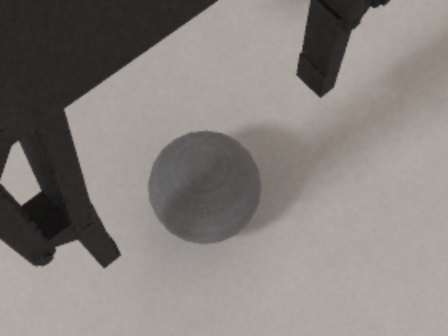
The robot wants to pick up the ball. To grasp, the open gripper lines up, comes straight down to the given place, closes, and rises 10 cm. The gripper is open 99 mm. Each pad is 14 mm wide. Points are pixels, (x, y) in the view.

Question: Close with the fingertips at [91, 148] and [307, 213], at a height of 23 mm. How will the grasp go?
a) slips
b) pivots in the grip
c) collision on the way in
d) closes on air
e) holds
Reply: e
